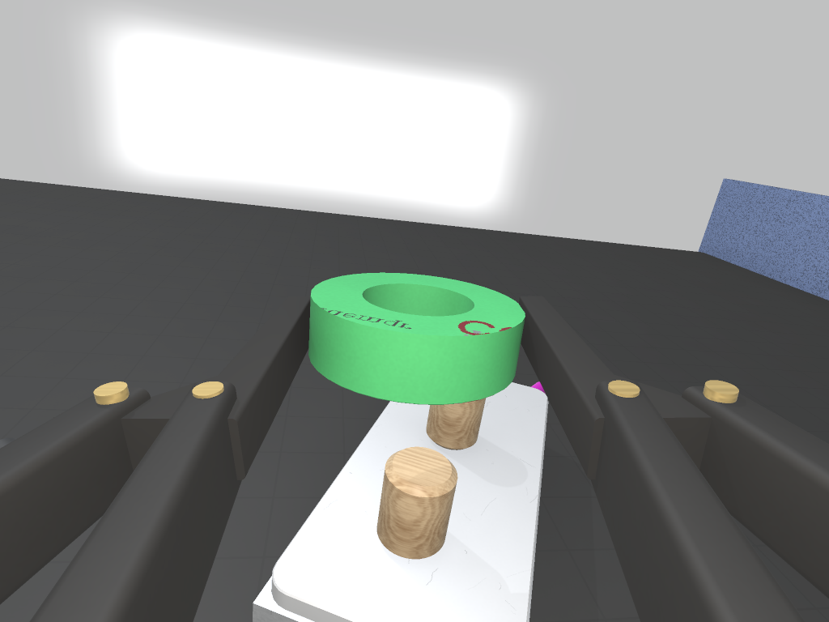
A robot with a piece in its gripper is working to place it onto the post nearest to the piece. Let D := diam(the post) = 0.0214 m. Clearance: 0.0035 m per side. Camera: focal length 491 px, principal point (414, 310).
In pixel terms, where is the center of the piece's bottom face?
(412, 355)
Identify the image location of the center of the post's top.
(422, 465)
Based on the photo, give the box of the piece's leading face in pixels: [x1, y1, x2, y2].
[309, 322, 514, 405]
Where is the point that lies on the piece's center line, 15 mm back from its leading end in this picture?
(418, 301)
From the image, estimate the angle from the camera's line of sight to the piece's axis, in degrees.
68 degrees
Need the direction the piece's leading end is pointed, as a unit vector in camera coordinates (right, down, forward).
[-0.10, 0.95, 0.30]
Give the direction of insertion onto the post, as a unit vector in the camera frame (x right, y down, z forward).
[-0.13, 0.93, 0.35]
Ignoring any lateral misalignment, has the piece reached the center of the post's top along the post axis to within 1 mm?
No
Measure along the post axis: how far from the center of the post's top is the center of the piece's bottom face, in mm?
34.9 mm
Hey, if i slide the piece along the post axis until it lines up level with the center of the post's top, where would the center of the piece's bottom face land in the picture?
(396, 464)
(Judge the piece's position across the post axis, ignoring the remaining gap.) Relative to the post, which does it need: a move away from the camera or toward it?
away
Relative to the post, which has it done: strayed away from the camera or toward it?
toward
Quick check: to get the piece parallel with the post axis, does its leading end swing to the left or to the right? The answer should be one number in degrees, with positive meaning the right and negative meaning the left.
-2
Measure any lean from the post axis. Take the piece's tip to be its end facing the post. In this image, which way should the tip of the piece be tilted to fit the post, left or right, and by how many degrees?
Left, 2 degrees
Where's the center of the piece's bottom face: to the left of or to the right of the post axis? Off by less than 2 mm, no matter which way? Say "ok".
Left
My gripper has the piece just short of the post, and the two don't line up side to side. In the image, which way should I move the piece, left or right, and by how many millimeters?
Right, 7.4 mm
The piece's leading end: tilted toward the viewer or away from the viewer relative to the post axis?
Toward
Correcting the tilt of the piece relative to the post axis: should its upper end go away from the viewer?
No
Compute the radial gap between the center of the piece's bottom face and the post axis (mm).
7.5 mm
